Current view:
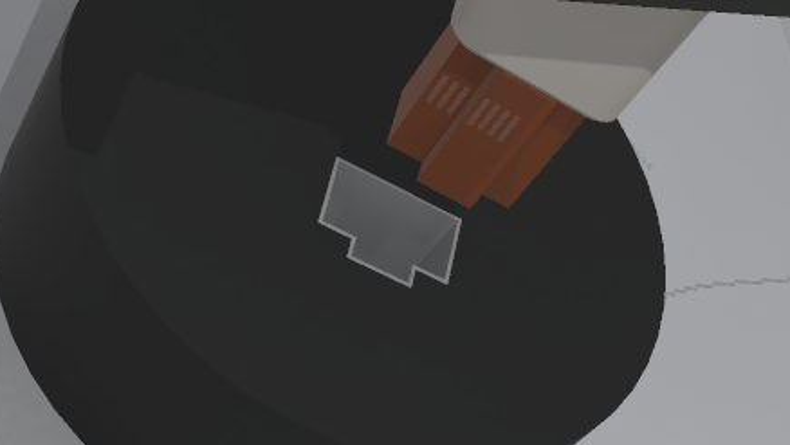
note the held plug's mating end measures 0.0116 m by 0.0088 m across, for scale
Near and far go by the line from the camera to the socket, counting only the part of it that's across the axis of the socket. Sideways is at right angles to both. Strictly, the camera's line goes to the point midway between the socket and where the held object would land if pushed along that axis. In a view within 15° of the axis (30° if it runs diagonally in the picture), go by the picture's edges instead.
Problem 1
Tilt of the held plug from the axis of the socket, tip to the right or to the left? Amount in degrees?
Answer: Right, 1.7°
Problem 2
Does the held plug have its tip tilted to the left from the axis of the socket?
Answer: No
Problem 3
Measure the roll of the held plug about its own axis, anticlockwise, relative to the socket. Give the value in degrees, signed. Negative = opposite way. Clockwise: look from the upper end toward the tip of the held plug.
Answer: -2.1
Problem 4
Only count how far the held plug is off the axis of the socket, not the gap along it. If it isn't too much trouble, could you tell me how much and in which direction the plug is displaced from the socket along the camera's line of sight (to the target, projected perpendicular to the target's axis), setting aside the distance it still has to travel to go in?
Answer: 1.1 mm toward the camera
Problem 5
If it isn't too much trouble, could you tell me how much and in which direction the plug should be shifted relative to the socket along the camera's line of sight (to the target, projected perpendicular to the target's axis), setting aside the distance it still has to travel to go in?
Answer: 1.1 mm away from the camera
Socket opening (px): (392, 221)
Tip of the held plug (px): (454, 151)
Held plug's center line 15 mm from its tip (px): (540, 39)
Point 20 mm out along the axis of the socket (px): (497, 95)
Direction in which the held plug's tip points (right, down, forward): [-0.55, 0.43, 0.72]
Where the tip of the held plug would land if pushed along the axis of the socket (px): (388, 229)
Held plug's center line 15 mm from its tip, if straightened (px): (543, 45)
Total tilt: 2.2°
